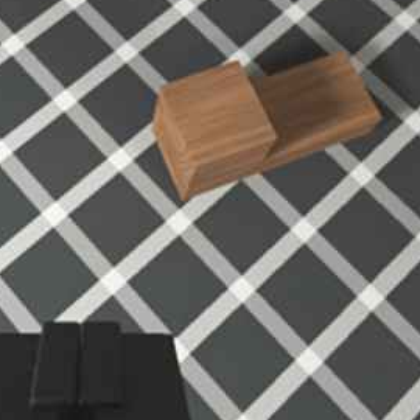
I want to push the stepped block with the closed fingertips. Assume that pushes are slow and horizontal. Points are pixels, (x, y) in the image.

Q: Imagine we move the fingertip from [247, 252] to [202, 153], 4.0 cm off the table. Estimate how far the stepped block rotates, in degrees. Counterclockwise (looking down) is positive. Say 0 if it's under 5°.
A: -14
